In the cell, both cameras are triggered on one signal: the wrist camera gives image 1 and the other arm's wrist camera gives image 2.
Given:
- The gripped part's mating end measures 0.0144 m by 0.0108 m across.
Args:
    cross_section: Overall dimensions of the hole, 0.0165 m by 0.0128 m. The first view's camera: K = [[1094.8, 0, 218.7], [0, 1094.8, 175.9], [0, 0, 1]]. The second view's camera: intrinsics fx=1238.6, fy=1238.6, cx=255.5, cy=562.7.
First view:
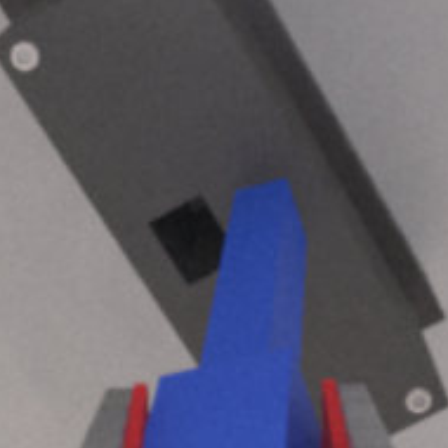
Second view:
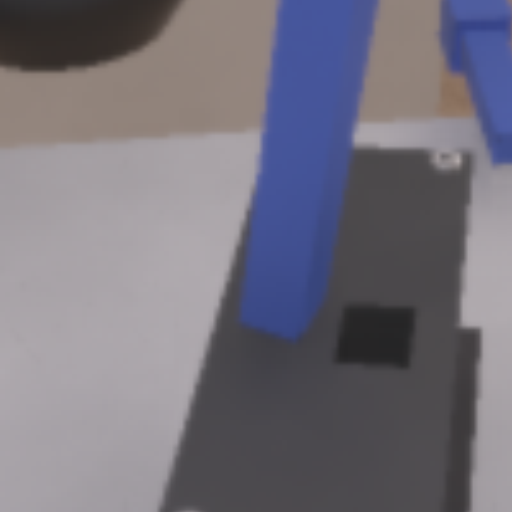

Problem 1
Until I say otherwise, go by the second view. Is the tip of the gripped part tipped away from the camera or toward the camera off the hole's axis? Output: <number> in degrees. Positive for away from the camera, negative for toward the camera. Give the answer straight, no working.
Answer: -2

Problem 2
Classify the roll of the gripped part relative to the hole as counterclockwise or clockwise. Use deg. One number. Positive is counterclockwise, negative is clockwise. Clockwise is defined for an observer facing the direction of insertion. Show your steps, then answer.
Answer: Across its tip, its midline runs from (257, 305) to (307, 321)
Matched to the hole, that would run from (255, 308) to (308, 318)
So it's rolled about 12° clockwise
So: -12

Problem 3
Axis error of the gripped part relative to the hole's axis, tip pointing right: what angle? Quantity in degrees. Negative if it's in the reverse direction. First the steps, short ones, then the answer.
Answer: Tip at (282, 313)
50 mm back along its center line: (324, 34)
If it were straight, that would be at (275, 36)
The difference has a component of 48.9 px right
At about 6.82 px/mm, that's 48.9 / 6.82 = 7.2 mm
Its rear end leans asin(7.2 / 50) = 8° that way, so its tip points left
So: -8

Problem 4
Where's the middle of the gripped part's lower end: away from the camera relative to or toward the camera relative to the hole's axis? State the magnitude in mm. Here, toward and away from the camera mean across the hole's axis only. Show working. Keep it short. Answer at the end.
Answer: The second view: tip at (282, 313), hole at (376, 334)
The first view: tip at (271, 214), hole at (194, 240)
Let g be the gap along the axis, d the offset away from the second view's camera, and s the offset to the right in the second view
s ≈ -16.5 mm
In the second view it looks 3.2 mm out along the axis: 0.78 g + 0.62 d + 0.03 s = 3.2
In the first view it looks 15.3 mm across the axis (right is positive): 0.66 d - 0.75 s = 15.3
Solving: g = 1.2 mm, d = 4.4 mm
So: away, 4.4 mm
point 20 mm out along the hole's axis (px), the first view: (191, 278)
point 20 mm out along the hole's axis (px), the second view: (380, 236)
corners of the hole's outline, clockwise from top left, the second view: (344, 303), (416, 308), (409, 368), (333, 362)
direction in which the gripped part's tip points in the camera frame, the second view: [-0.11, 0.67, 0.73]
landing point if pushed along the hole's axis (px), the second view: (282, 319)
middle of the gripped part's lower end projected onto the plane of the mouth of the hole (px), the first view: (271, 211)
